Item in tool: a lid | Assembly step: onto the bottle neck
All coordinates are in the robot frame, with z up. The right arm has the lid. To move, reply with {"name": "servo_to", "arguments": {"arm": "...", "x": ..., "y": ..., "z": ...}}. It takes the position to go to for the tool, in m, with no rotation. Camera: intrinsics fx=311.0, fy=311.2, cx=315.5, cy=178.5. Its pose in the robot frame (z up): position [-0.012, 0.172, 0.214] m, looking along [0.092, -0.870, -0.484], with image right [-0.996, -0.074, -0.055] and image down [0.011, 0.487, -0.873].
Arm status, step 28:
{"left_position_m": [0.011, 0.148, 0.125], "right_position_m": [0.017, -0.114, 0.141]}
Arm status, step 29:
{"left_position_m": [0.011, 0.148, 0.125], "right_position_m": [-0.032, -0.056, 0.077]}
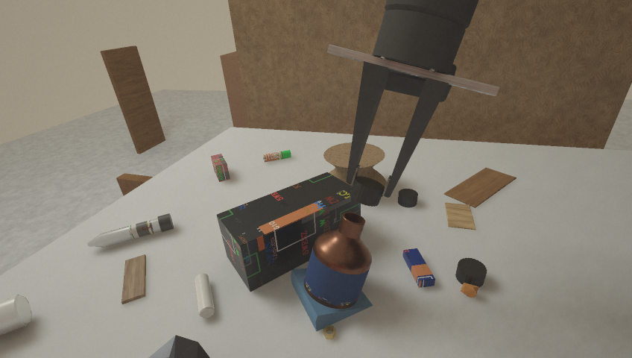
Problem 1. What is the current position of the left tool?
[0.011, 0.148, 0.125]

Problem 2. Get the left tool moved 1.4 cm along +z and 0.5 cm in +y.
{"name": "servo_to", "arguments": {"arm": "left", "x": 0.011, "y": 0.153, "z": 0.139}}
